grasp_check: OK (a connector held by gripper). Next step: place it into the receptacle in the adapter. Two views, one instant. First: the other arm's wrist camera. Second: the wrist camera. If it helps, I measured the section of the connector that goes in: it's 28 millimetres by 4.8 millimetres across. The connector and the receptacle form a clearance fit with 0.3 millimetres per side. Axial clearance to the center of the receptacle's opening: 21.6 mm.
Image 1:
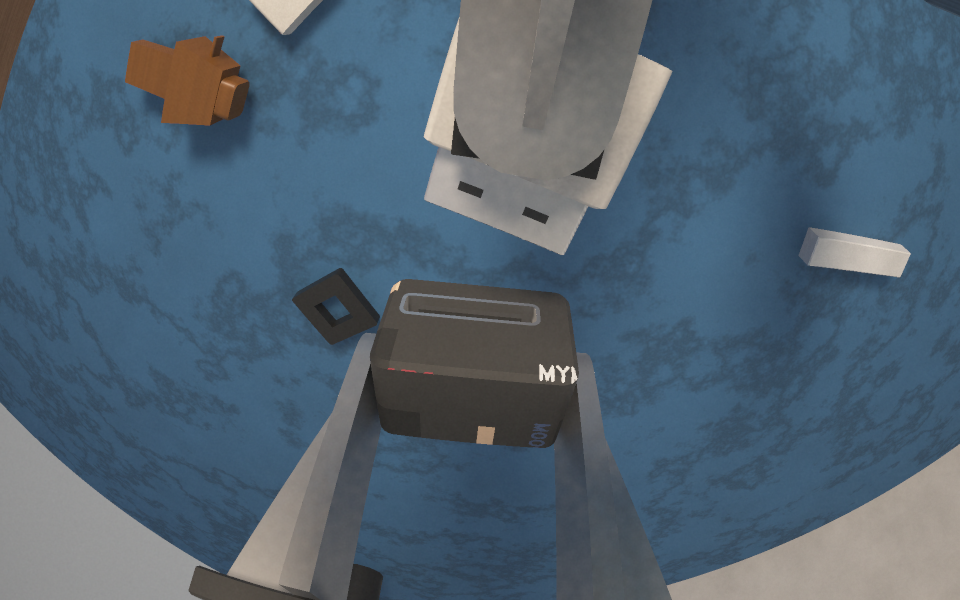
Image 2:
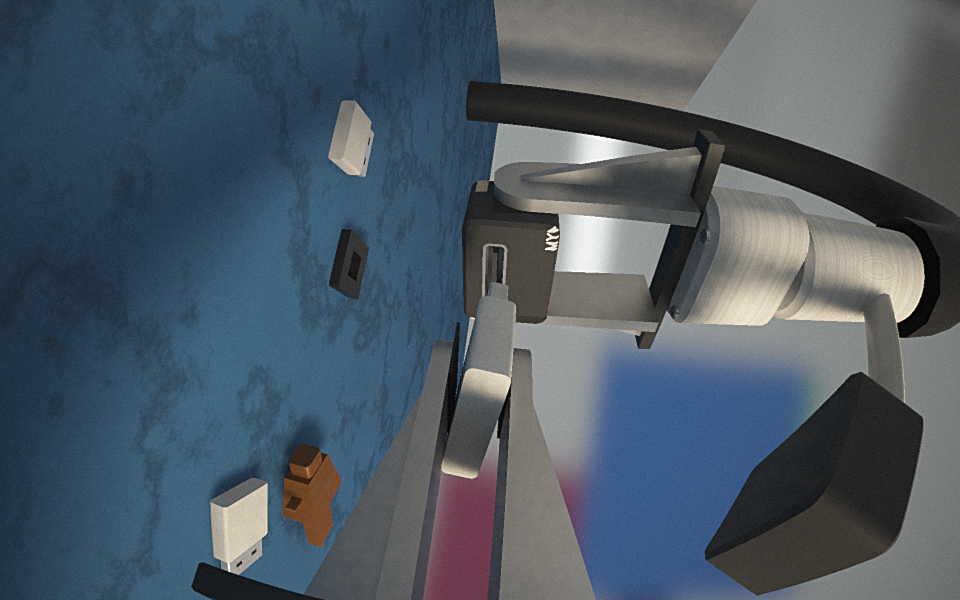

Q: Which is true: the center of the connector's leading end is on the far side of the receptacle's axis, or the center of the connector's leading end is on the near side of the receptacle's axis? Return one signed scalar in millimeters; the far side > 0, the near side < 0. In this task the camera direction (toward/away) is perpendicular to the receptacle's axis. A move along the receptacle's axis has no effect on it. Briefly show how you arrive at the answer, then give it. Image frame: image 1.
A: Image 1: leading end at (495, 222), receptacle at (470, 308)
Image 2: leading end at (488, 326), receptacle at (493, 282)
Let g be the gap along the axis, d the offset away from image 1's camera, and s the offset to the right in image 1
s ≈ 3.5 mm
In image 1 it looks 16.4 mm out along the axis: 0.76 g + 0.65 d - 0.02 s = 16.4
In image 2 it looks -0.1 mm across the axis (right is positive): -1.0 d - 0.06 s = -0.1
Solving: g = 21.8 mm, d = -0.1 mm
Final answer: -0.1

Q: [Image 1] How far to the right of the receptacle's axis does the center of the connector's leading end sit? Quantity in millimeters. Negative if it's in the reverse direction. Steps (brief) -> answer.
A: Leading end at (495, 222), receptacle at (470, 308)
Gap along the axis ≈ 21.6 mm
Pushed straight in, it lands at (486, 310)
Its miss has a component of 16.1 px right
Scale that way ≈ 4.65 px/mm
Offset = 16.1 / 4.65 = 3.5 mm
Final answer: 3.5

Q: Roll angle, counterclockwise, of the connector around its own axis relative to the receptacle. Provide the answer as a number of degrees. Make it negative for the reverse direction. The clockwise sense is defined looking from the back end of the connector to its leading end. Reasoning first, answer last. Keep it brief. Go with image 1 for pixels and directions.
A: Across its leading end, its midline runs from (426, 195) to (564, 250)
Matched to the receptacle, that would run from (423, 201) to (564, 244)
So it's rolled about 10° clockwise
Final answer: -10

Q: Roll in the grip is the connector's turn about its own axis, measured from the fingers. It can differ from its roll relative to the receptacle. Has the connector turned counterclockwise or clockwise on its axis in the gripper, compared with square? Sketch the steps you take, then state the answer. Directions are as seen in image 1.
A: Across its leading end, its midline runs from (426, 195) to (564, 250)
Square in the fingers, that would run from (423, 199) to (564, 246)
So it's rolled about 7° clockwise
Final answer: Clockwise

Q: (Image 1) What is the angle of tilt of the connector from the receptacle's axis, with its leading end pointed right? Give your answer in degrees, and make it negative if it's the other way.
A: -13

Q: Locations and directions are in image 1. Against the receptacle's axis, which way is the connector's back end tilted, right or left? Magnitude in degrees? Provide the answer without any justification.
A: 13 deg right

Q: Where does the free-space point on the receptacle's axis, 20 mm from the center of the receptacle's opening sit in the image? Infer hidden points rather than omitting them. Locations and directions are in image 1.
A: (476, 228)

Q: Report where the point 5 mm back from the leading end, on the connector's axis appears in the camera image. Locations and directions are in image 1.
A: (504, 199)

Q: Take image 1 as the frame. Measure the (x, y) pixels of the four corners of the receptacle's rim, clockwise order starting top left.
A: (407, 294), (535, 306), (536, 323), (402, 310)

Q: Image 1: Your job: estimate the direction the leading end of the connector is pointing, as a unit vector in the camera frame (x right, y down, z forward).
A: [-0.30, 0.74, 0.61]

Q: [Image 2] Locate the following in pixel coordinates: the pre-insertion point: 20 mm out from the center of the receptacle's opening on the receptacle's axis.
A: (488, 330)

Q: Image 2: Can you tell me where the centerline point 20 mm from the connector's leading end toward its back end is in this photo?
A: (480, 374)

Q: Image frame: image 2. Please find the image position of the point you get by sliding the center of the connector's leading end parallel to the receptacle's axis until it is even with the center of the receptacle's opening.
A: (494, 274)

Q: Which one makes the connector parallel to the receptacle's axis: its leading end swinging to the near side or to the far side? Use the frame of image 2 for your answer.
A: Near side
